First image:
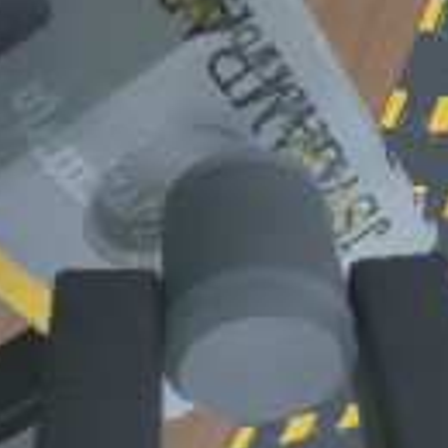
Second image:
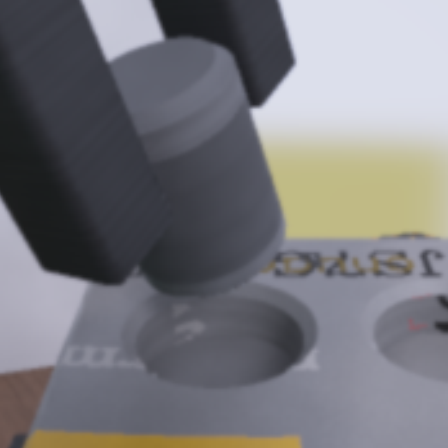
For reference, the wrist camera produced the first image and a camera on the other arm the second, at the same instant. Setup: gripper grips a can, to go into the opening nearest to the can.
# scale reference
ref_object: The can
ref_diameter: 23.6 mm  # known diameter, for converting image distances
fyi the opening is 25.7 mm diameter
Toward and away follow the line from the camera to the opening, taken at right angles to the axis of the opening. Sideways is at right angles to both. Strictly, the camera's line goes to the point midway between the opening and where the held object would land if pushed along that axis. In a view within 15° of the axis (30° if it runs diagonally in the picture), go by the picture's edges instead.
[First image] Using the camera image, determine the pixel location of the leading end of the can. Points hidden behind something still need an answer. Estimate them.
(244, 205)
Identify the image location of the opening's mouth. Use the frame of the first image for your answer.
(176, 202)
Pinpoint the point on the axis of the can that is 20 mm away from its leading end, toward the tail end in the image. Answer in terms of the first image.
(254, 302)
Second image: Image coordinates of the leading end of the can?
(215, 251)
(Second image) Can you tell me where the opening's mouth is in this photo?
(219, 328)
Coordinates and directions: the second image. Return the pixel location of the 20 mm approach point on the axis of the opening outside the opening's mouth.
(215, 206)
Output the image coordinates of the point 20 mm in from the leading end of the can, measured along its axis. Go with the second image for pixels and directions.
(173, 147)
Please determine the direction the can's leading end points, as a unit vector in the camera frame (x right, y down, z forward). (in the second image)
[0.26, 0.75, 0.61]
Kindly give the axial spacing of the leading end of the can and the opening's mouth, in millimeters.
8.6
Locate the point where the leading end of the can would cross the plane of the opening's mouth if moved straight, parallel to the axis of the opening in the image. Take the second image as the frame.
(217, 298)
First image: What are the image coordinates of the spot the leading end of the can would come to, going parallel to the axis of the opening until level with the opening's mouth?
(221, 167)
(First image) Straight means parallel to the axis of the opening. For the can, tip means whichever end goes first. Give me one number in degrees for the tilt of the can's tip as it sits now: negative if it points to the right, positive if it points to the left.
-16°
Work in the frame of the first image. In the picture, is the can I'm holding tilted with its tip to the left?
No
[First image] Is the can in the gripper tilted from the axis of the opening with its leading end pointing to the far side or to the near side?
Far side
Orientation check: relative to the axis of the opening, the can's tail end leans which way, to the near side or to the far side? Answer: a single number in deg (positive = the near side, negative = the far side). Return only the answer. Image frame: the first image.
13
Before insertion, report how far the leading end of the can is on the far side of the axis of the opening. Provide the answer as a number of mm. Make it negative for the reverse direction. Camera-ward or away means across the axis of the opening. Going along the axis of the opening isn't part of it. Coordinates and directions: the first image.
-2.0
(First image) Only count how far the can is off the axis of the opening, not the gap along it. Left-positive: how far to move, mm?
8.5 mm
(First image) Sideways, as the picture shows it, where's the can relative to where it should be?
Too far right
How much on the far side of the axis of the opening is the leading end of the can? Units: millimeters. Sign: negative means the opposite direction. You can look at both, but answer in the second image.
8.7
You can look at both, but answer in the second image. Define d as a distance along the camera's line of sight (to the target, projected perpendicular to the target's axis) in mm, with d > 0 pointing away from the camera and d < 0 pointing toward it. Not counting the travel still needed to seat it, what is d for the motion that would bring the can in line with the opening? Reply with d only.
-8.7
